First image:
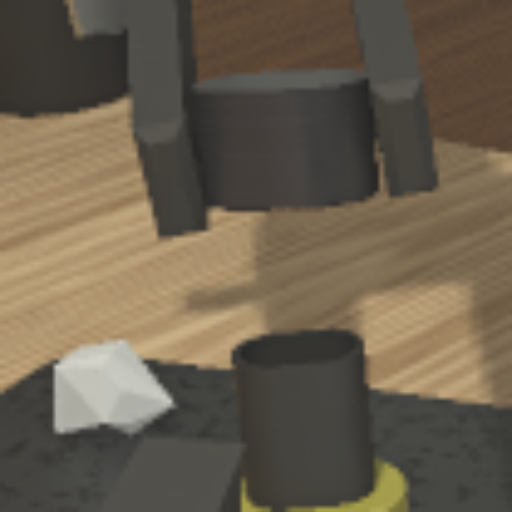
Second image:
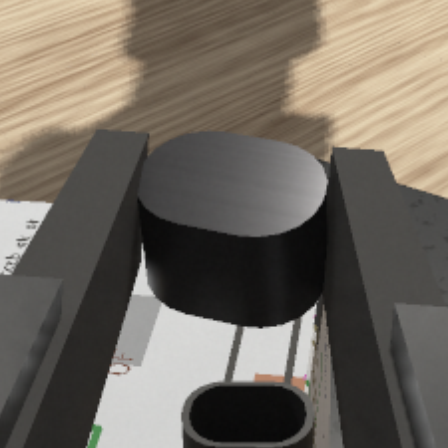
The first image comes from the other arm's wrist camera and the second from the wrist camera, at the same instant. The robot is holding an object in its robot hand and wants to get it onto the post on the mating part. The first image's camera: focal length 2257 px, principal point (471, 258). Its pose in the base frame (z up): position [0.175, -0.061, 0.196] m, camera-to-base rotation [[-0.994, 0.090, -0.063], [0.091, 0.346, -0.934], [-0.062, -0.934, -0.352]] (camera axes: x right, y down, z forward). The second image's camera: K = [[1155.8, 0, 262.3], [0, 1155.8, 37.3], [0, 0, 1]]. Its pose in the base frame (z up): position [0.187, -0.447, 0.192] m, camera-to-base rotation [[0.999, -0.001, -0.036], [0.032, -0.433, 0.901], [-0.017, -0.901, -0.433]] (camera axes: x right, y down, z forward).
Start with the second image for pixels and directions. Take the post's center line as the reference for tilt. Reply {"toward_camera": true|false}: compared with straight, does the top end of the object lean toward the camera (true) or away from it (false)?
{"toward_camera": true}

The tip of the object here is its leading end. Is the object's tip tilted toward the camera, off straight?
No.

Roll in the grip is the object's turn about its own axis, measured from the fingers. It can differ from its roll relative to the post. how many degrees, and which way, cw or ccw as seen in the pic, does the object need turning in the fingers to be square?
16° ccw

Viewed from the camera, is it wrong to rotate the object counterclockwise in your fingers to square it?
No

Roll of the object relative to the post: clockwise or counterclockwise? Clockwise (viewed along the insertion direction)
Clockwise

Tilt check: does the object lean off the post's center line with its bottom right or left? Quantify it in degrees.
1 deg right

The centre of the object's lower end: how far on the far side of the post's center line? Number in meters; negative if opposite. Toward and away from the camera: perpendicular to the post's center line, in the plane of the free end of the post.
0.0018

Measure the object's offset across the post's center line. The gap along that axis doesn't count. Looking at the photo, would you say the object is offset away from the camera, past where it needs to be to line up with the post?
Yes

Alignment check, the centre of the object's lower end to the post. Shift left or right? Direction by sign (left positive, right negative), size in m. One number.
-0.0009

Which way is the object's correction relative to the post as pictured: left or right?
Right
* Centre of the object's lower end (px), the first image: (291, 197)
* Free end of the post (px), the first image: (298, 348)
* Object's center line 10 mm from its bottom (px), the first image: (284, 118)
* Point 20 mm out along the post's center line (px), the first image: (283, 203)
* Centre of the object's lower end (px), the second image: (236, 271)
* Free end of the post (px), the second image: (247, 413)
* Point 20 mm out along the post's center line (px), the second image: (244, 289)
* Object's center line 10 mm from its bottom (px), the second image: (232, 211)
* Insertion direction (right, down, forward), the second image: [0.02, 0.90, 0.43]
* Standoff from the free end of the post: 0.0213 m
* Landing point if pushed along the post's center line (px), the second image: (240, 403)
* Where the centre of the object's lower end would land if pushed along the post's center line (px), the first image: (305, 352)
